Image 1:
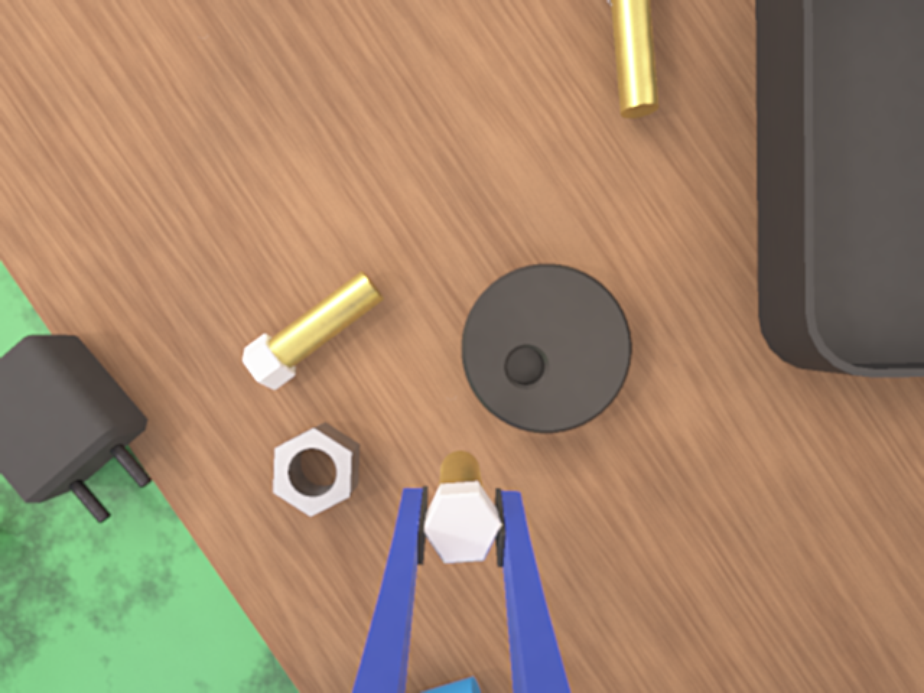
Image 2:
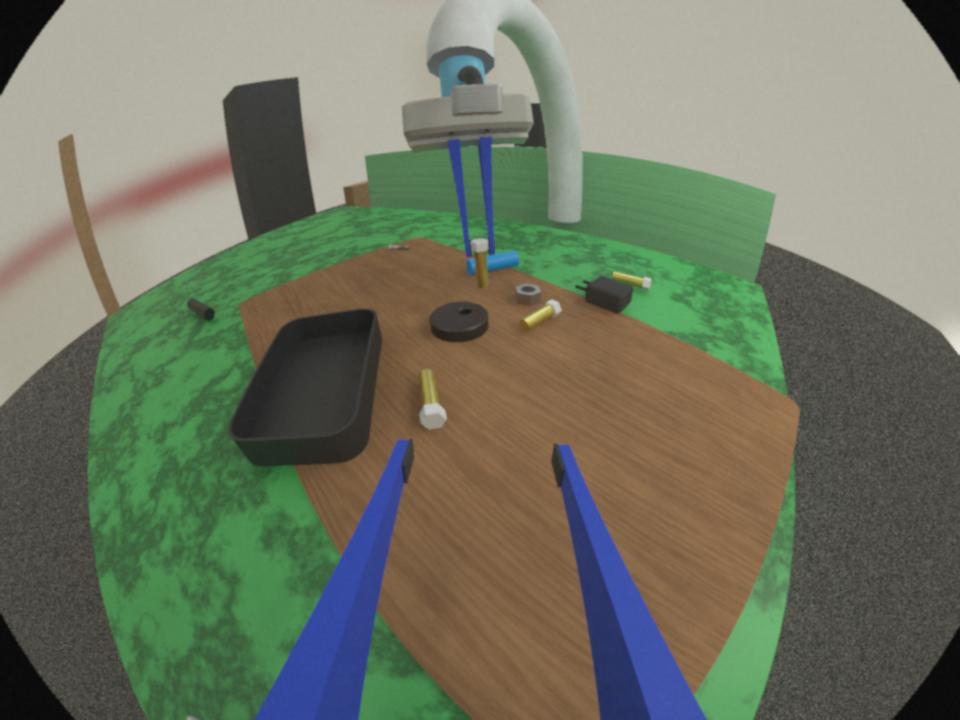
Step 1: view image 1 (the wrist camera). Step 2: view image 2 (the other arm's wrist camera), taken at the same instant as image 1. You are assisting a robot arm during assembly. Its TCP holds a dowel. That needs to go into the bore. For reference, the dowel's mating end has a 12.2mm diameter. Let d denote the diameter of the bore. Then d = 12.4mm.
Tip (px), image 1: (460, 469)
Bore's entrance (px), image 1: (526, 366)
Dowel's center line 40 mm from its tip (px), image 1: (461, 514)
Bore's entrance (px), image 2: (465, 310)
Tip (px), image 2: (482, 285)
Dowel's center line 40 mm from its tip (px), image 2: (479, 249)
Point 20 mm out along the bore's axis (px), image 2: (463, 292)
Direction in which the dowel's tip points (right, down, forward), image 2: [0.07, 0.80, 0.59]
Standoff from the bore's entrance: 1.06 cm
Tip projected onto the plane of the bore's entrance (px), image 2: (483, 294)
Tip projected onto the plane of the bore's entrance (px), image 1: (461, 461)
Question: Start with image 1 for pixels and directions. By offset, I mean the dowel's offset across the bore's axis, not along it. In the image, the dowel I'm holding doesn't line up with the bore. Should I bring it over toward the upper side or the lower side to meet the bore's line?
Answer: upper
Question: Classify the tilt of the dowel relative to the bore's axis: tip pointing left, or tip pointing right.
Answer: Left
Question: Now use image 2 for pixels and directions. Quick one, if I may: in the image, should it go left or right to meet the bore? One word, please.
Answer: left
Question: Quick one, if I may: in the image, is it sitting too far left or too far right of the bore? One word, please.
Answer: right
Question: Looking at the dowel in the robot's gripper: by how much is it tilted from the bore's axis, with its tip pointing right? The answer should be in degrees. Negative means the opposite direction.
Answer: 2
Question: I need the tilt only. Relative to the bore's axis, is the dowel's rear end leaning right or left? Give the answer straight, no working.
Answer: Left
